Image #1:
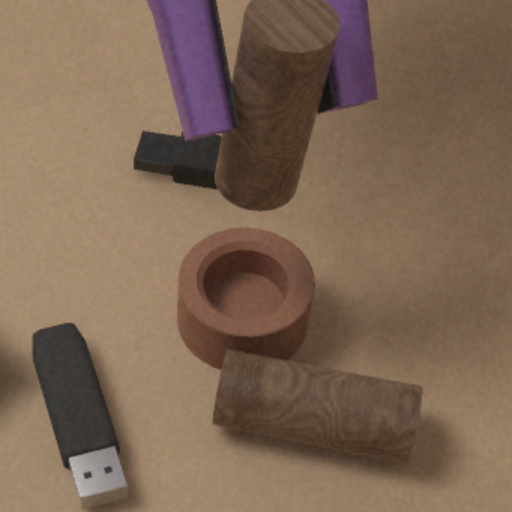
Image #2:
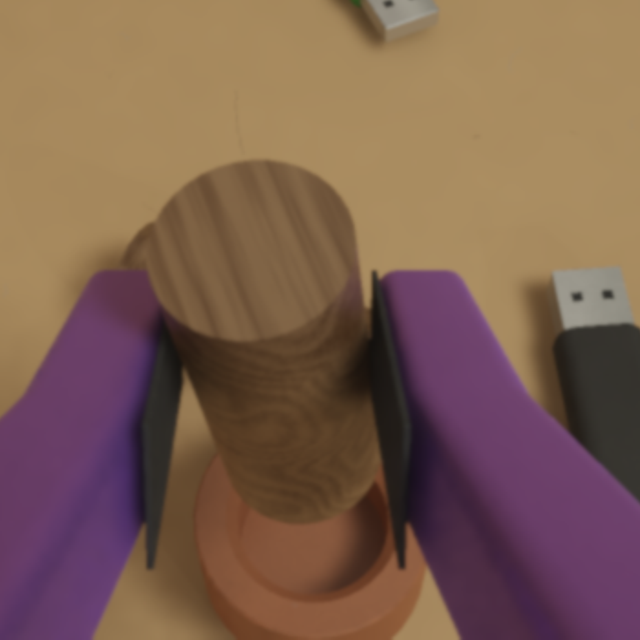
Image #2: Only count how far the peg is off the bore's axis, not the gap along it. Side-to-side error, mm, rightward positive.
-1 mm

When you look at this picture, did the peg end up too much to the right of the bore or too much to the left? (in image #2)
left

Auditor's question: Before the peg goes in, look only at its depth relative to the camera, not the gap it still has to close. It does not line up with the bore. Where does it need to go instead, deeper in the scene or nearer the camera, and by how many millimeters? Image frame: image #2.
Deeper in the scene, 4 mm

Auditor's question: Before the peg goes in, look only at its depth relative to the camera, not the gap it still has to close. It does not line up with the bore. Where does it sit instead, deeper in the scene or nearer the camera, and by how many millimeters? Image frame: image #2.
Nearer the camera, 4 mm

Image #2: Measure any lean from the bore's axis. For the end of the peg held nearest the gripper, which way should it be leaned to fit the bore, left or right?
right

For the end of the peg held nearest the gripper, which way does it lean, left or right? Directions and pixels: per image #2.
left
